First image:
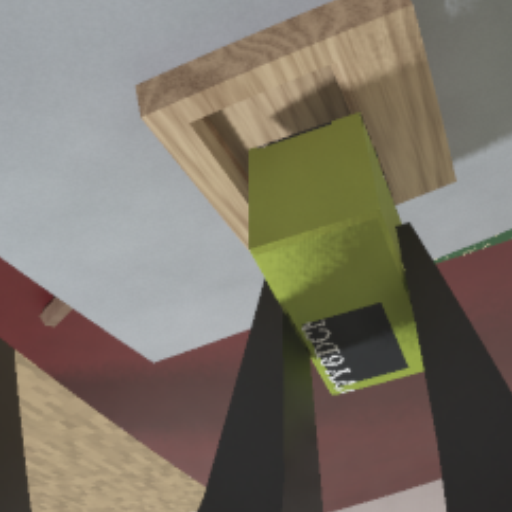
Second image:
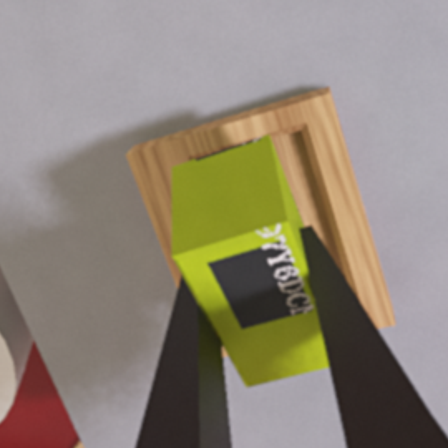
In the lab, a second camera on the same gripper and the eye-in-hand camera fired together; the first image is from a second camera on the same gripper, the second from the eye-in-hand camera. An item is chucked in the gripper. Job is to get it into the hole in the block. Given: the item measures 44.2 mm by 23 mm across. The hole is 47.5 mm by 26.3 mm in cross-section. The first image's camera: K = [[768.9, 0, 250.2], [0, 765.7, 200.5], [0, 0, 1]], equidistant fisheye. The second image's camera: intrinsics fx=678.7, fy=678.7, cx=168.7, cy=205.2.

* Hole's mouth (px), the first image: [303, 163]
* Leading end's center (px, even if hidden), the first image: [339, 208]
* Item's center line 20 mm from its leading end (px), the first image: [348, 274]
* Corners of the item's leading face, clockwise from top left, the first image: [255, 148], [355, 114], [412, 261], [324, 287]
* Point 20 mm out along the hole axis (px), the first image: [329, 242]
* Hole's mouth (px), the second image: [276, 233]
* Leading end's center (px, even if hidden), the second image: [250, 219]
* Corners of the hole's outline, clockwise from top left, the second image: [198, 161], [300, 132], [352, 303], [255, 322]
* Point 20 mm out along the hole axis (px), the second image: [270, 268]
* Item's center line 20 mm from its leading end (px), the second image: [259, 277]
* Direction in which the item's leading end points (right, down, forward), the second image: [0.00, -0.62, 0.78]
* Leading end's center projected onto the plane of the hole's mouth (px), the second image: [254, 206]
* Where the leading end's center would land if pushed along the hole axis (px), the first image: [328, 177]

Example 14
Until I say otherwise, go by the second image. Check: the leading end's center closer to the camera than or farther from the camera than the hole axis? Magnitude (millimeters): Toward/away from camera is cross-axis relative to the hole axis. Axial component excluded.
5.8 mm closer

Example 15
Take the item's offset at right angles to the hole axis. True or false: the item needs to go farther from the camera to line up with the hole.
True

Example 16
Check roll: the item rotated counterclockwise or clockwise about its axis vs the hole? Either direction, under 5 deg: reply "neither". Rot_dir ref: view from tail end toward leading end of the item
neither

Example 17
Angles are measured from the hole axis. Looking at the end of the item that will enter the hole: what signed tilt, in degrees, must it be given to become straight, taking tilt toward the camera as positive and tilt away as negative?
-15°

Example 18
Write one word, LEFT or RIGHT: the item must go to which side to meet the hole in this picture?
RIGHT

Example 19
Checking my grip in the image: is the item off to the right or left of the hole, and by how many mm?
Left, 7.1 mm

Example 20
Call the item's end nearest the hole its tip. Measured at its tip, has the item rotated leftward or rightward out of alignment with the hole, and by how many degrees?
Leftward, 15°

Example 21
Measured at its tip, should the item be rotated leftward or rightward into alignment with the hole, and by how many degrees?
Rightward, 15°
